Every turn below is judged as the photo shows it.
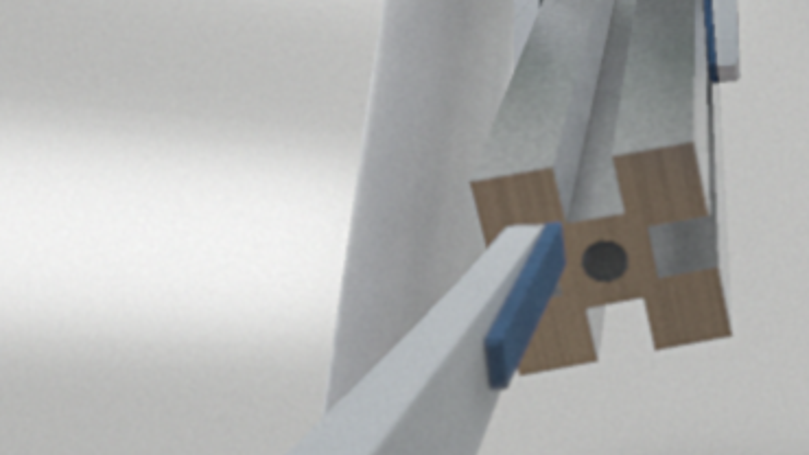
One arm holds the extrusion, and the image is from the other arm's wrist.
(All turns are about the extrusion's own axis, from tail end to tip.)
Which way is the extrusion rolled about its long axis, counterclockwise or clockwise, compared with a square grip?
counterclockwise
